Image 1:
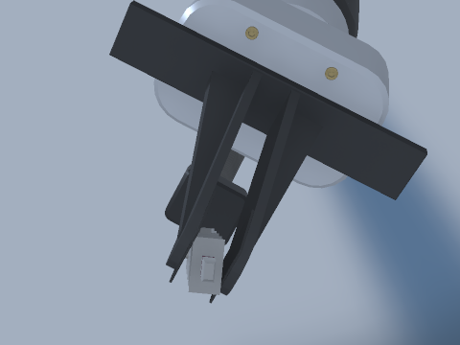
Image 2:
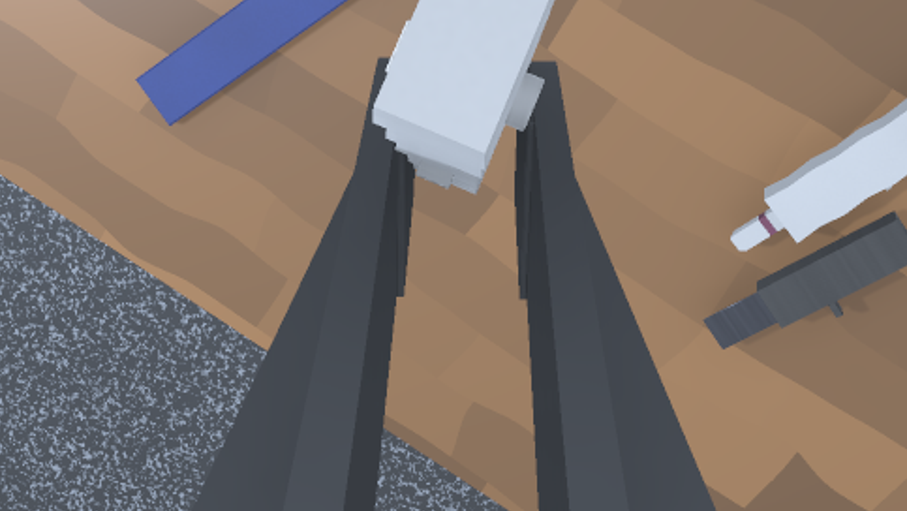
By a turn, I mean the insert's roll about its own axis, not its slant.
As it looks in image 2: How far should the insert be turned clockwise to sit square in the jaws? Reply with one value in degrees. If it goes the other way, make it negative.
-21

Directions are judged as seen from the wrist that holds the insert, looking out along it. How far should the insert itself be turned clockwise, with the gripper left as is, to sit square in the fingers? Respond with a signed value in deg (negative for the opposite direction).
-21

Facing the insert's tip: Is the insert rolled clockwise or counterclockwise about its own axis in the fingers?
Counterclockwise
